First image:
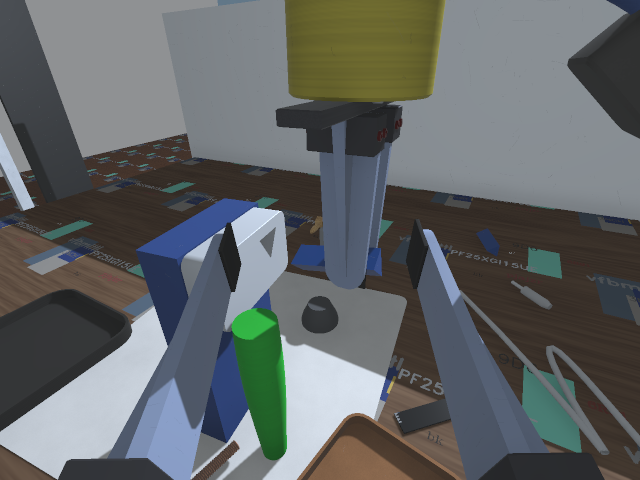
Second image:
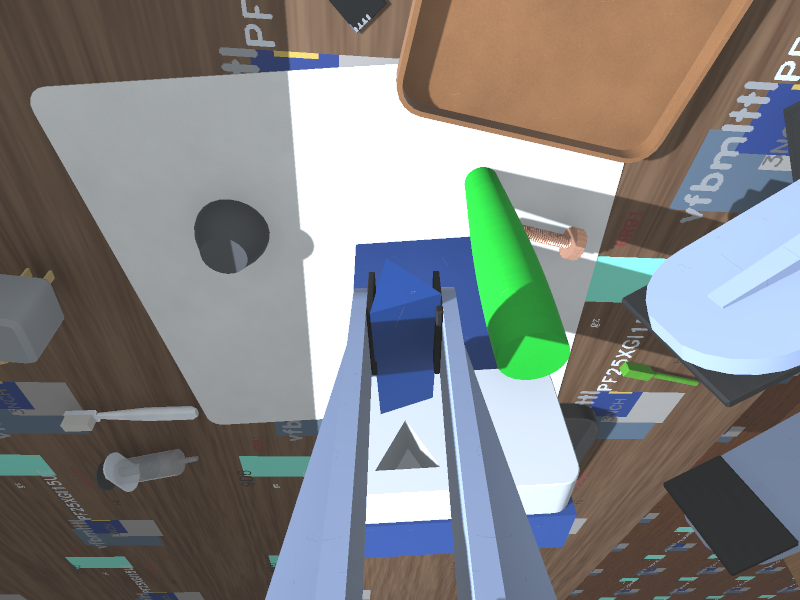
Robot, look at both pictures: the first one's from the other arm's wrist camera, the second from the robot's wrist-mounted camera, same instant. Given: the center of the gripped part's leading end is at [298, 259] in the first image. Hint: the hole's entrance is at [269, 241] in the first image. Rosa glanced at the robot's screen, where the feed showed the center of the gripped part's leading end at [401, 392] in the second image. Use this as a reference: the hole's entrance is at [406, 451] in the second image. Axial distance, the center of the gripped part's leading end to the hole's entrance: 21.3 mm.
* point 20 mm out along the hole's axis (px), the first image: [295, 246]
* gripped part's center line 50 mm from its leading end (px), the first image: [370, 264]
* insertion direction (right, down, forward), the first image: [-0.93, -0.15, 0.34]
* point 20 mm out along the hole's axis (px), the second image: [403, 419]
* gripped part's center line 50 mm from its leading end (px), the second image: [399, 300]
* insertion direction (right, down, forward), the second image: [0.06, 0.72, 0.69]
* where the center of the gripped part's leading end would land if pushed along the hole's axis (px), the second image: [405, 427]
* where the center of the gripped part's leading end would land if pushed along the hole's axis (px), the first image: [270, 254]
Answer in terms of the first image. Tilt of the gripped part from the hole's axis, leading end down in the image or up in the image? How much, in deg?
down, 6°
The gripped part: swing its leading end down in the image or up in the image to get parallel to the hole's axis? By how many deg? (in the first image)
up, 6°
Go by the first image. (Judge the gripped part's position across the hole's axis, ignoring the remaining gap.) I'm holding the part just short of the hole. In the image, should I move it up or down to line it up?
up
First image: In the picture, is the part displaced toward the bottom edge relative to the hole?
Yes
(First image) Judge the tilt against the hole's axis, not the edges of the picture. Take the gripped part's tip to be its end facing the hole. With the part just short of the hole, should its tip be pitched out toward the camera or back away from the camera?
Out toward the camera
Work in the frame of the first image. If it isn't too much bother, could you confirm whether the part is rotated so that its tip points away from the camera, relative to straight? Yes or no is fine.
Yes
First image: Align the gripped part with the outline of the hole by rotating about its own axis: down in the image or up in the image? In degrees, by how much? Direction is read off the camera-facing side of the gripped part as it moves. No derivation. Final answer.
up, 16°
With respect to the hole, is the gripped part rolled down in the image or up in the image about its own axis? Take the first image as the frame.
down
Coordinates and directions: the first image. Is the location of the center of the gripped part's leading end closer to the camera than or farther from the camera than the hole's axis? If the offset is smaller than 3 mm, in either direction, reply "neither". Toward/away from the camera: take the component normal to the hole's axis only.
farther
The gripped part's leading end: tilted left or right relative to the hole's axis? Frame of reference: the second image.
left
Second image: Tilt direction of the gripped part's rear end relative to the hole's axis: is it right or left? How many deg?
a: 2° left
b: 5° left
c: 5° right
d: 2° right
d
